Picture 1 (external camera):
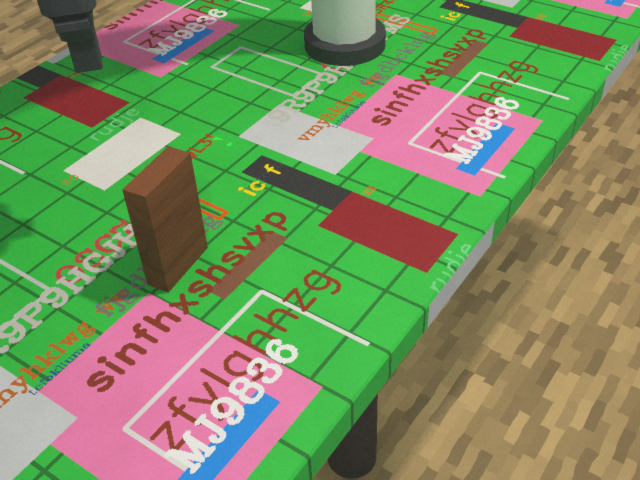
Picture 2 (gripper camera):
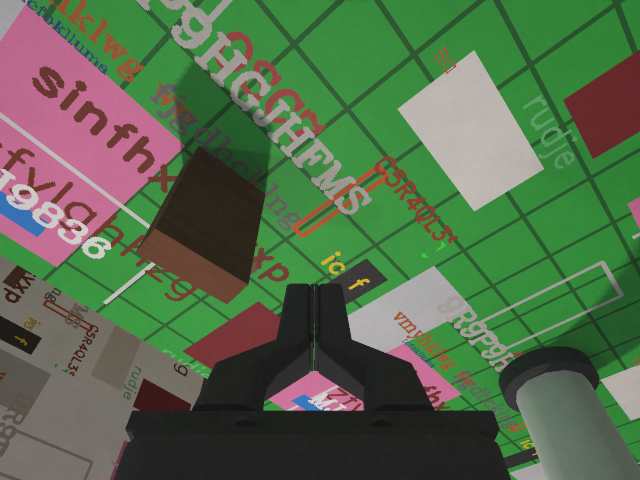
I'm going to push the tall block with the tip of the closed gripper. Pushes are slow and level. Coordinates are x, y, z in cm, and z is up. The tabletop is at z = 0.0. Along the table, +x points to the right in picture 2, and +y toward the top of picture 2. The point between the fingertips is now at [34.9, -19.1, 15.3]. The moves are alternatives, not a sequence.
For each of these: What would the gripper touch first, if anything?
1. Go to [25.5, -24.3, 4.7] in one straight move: The tall block
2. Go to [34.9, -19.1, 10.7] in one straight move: Nothing
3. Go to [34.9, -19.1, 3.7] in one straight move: Nothing
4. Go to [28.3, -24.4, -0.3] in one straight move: The tall block
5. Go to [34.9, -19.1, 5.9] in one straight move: Nothing
